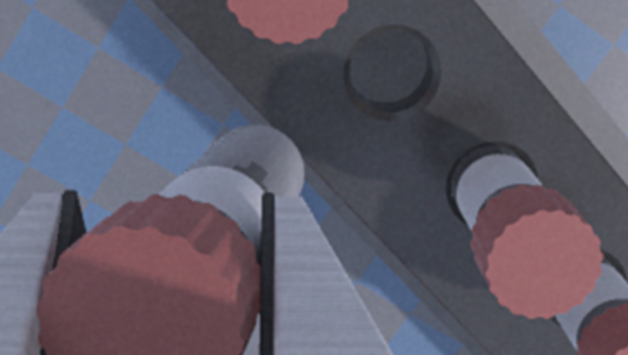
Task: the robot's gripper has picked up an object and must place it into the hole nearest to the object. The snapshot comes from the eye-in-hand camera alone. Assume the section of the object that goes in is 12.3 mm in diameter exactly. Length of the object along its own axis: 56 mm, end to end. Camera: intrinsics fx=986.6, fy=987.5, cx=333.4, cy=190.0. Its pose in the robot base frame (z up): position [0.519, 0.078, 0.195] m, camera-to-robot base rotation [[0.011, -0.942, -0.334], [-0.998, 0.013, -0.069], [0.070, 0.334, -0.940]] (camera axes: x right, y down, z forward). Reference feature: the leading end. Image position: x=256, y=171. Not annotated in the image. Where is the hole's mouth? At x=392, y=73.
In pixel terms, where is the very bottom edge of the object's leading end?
x=257, y=213

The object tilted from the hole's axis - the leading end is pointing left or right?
Right

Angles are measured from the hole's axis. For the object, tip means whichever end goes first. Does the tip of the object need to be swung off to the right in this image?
No.

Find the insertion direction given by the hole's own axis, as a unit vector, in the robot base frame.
[0.00, 0.00, -1.00]

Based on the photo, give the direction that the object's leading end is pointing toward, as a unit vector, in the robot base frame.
[-0.11, -0.15, -0.98]

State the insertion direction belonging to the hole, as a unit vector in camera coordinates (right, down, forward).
[-0.07, -0.33, 0.94]

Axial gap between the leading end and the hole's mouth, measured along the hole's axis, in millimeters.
Unclear from nearly end-on: about 23 to 39 mm. A side view would settle it.

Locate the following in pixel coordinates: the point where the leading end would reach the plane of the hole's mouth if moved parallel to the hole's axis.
x=257, y=115

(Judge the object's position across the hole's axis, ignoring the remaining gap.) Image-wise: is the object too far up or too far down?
Too far down

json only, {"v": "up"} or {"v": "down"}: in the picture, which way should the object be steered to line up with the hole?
{"v": "up"}

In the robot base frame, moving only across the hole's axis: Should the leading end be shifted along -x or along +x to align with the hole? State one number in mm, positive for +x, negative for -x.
6

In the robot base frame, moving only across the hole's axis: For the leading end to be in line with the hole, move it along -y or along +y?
-y

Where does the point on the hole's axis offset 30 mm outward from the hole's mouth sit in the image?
x=422, y=127

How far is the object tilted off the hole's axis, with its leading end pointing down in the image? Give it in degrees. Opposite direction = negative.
7

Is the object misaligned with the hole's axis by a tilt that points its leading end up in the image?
No

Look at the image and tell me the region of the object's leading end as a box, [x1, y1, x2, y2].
[214, 128, 299, 213]
